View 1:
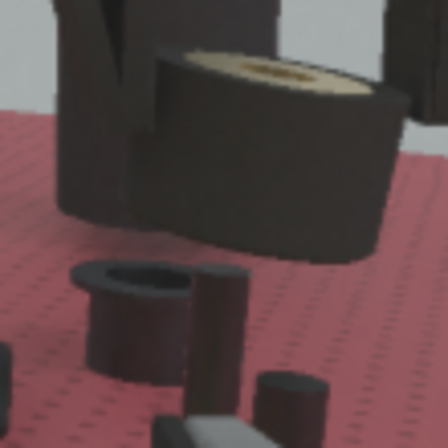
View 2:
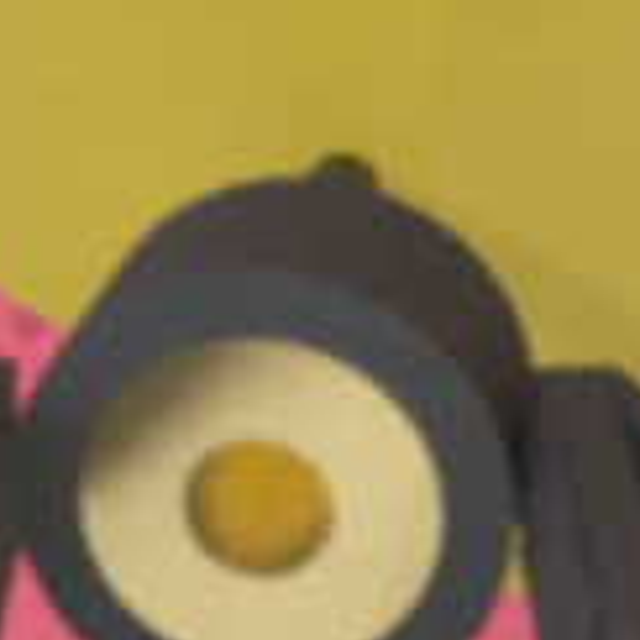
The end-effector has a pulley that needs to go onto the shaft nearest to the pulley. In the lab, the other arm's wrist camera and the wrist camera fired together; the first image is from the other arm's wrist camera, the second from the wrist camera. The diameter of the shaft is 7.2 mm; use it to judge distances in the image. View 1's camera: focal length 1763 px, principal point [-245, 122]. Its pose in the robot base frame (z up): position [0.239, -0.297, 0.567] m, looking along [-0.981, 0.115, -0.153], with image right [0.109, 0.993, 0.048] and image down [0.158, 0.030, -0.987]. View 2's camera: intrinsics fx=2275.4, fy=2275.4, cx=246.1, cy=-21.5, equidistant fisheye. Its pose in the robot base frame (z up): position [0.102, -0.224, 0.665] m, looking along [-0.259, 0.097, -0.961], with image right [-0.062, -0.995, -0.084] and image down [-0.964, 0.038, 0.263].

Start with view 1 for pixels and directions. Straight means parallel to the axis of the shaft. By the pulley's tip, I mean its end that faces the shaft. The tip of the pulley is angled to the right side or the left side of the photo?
It is angled to the left side.

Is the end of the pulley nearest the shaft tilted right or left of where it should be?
left

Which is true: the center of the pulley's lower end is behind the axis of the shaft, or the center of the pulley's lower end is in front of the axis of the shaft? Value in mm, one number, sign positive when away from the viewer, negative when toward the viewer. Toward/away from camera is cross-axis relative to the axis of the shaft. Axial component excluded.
-7

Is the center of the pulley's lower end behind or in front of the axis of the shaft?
In front

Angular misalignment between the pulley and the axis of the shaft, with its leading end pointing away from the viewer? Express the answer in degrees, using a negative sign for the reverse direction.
1
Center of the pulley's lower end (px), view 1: [243, 226]
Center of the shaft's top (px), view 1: [222, 268]
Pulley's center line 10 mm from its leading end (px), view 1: [260, 148]
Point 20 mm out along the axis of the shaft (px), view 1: [236, 114]
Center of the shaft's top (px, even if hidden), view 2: [311, 433]
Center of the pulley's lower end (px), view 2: [309, 389]
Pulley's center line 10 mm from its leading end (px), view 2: [284, 447]
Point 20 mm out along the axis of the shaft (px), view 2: [293, 571]
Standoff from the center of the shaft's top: 7 mm
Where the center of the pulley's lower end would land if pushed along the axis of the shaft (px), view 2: [315, 347]
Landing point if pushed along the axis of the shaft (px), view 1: [238, 282]
